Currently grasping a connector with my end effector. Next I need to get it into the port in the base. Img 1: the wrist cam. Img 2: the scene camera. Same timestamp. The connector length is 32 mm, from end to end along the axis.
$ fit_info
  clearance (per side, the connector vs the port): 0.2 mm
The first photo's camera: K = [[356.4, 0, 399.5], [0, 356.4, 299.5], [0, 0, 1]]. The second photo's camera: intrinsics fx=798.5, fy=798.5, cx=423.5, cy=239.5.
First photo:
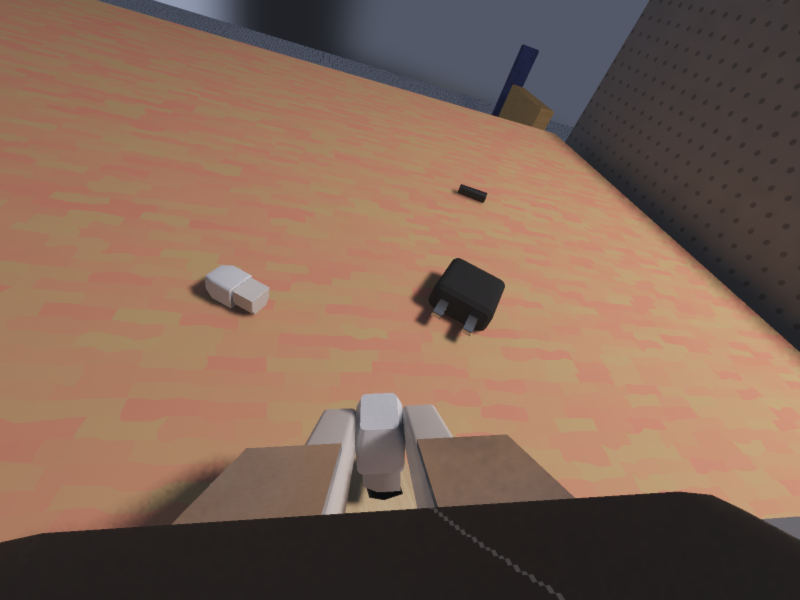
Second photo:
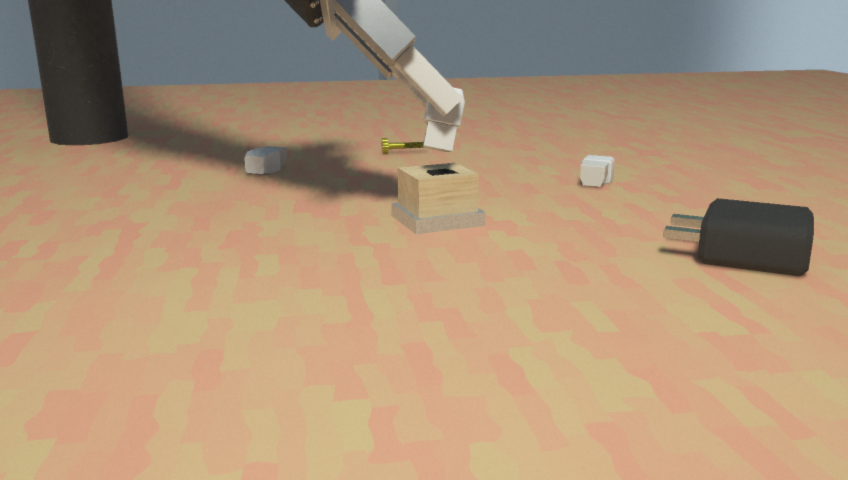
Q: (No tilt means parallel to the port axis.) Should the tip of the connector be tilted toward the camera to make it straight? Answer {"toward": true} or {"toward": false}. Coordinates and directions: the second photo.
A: {"toward": false}
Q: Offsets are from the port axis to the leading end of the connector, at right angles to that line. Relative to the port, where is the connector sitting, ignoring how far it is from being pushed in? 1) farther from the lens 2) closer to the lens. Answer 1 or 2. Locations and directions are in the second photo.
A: 1
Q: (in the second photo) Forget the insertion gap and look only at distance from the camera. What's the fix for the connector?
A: Move it toward the camera.
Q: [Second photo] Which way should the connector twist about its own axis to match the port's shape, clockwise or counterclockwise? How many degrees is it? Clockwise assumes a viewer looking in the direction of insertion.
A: 19° counterclockwise
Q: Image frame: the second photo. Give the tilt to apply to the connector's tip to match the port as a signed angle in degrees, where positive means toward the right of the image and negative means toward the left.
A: +11°
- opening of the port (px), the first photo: (381, 478)
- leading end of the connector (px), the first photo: (381, 471)
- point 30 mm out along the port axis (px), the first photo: (403, 444)
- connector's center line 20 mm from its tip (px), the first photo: (380, 435)
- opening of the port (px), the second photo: (441, 171)
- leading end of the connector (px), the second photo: (436, 149)
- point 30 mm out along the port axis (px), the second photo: (441, 113)
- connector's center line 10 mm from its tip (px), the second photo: (440, 130)
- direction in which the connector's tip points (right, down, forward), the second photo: [-0.19, 0.98, 0.03]
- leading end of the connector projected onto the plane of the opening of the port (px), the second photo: (436, 170)
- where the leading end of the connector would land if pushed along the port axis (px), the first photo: (373, 483)
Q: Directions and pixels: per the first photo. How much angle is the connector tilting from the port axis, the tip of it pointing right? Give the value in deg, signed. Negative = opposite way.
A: 15
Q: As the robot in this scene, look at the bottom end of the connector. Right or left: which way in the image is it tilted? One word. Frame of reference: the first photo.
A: right
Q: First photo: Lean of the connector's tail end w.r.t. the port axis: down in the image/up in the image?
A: up
